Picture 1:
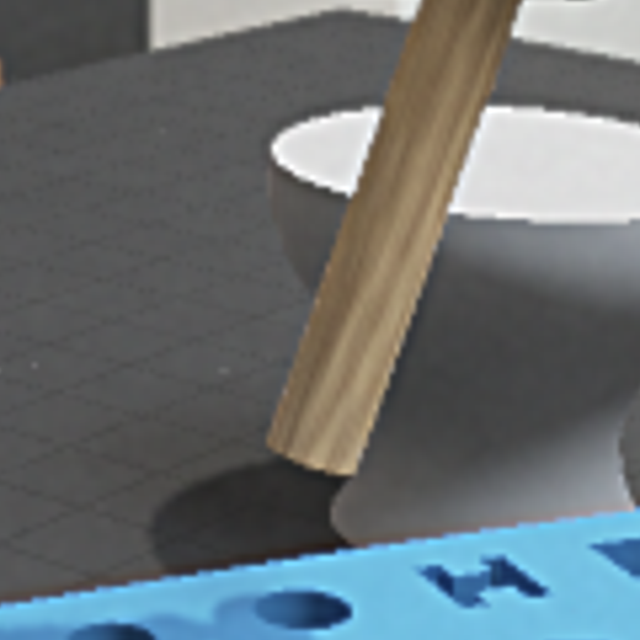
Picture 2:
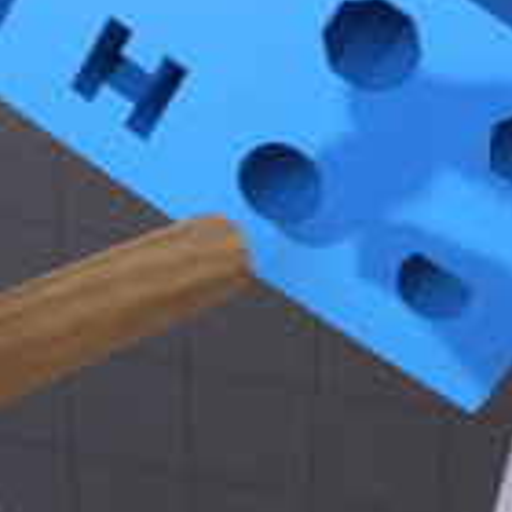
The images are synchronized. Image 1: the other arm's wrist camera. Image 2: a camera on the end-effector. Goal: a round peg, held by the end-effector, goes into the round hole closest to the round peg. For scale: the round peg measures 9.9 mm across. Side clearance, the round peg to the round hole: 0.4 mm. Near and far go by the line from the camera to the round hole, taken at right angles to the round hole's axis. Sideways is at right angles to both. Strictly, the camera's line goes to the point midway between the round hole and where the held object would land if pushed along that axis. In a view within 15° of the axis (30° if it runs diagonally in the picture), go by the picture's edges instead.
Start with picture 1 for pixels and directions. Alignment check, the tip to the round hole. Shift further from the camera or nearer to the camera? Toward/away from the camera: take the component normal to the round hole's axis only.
Nearer
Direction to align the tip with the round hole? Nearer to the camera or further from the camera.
Nearer
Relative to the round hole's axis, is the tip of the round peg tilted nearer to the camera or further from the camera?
Nearer
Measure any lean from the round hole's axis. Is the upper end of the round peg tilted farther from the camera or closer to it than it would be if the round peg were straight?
farther
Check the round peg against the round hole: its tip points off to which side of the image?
Left
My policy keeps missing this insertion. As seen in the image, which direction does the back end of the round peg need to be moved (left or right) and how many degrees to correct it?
Left, 17.1 degrees
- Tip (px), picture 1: (310, 456)
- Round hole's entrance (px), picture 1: (303, 609)
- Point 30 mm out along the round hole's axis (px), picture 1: (311, 344)
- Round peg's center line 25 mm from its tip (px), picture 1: (388, 237)
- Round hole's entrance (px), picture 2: (280, 183)
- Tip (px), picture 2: (214, 255)
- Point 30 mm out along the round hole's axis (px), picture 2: (203, 303)
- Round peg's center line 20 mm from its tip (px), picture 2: (107, 301)
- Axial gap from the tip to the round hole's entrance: 0.016 m
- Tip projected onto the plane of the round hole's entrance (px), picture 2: (254, 194)
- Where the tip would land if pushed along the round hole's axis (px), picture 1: (305, 595)
